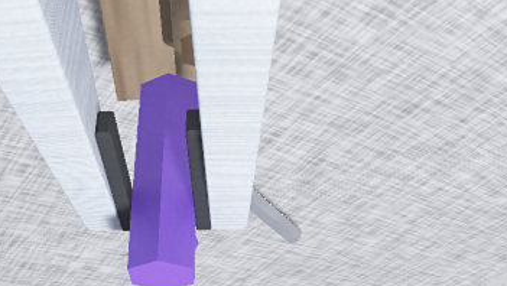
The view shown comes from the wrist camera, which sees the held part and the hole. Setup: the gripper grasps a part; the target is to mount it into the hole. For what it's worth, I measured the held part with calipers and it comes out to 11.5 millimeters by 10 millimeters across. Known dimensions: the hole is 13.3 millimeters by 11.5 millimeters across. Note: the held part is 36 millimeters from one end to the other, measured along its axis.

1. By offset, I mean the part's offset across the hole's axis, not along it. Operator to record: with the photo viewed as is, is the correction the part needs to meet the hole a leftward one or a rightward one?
Rightward
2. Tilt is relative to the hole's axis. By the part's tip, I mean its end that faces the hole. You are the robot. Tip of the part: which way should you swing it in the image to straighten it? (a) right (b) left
b
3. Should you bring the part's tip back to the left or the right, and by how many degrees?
The left, 6°
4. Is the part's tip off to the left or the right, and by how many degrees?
The right, 6°
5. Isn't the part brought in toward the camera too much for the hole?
No
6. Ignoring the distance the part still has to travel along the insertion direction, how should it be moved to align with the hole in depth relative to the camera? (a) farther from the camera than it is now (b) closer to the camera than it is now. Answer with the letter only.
b
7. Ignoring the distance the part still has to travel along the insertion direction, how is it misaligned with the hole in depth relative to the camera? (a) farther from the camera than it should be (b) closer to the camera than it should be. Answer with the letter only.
a
